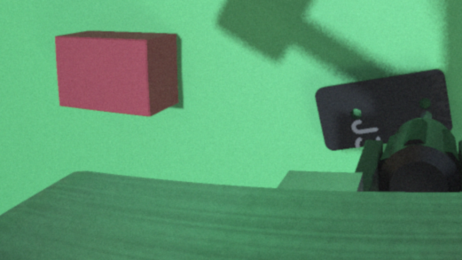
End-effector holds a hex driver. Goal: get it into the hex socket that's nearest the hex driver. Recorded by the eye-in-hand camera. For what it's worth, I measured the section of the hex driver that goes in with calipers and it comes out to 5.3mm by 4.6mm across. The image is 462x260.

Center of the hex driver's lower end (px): (426, 116)
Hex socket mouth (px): (424, 103)
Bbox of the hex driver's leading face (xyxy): [421, 111, 432, 122]
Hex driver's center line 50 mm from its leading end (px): (423, 145)
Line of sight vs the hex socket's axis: 13.5°
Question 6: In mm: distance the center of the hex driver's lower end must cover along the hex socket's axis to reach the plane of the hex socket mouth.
Hard to tell when looking along the axis: probably 4 to 27 mm. A side view would help.
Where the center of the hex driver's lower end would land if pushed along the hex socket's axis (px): (426, 104)
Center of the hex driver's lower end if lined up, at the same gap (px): (425, 116)
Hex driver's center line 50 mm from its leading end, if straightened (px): (428, 157)
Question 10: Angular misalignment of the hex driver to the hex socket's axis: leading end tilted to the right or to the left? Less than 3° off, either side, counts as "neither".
neither
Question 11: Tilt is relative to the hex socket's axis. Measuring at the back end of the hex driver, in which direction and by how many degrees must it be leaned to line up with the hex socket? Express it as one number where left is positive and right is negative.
-1.8°
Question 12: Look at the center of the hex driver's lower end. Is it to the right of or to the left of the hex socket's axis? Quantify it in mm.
Right, 1 mm
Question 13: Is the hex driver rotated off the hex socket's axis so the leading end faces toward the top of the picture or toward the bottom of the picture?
Down
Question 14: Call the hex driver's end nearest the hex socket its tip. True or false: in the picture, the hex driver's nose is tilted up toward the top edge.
False
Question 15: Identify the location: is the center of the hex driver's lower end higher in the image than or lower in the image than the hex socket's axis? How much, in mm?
0 mm
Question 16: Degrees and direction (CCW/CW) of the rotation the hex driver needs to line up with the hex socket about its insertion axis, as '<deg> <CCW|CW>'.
9.4 CCW
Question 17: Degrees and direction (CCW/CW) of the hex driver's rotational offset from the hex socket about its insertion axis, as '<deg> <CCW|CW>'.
9.4 CW
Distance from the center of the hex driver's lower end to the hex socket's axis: 1 mm
